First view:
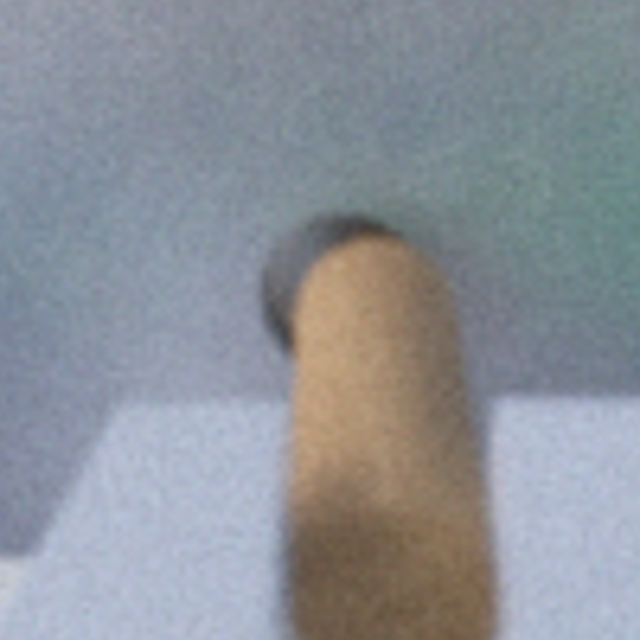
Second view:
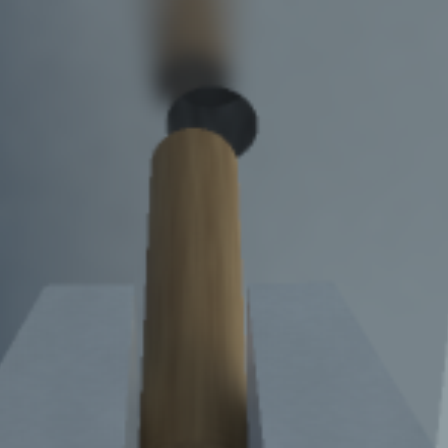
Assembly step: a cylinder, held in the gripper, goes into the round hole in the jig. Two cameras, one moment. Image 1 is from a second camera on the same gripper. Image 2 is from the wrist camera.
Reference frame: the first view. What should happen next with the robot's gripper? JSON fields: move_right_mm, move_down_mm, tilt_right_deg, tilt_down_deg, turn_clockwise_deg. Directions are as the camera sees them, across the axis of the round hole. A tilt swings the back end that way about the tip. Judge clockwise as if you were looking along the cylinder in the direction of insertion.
{"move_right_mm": -1.6, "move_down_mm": -0.2, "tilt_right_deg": -1, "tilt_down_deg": -6, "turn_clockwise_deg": 0}
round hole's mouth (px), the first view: [344, 296]
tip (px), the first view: [378, 317]
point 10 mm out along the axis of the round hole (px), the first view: [342, 321]
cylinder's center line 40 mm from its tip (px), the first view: [394, 576]
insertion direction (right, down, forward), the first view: [-0.11, -0.21, 0.97]
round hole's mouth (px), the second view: [212, 125]
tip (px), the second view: [194, 167]
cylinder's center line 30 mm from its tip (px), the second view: [194, 365]
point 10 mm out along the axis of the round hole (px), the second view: [214, 192]
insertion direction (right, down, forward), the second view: [-0.10, -0.67, 0.74]
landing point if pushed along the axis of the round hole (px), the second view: [193, 123]
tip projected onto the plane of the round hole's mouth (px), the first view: [378, 300]
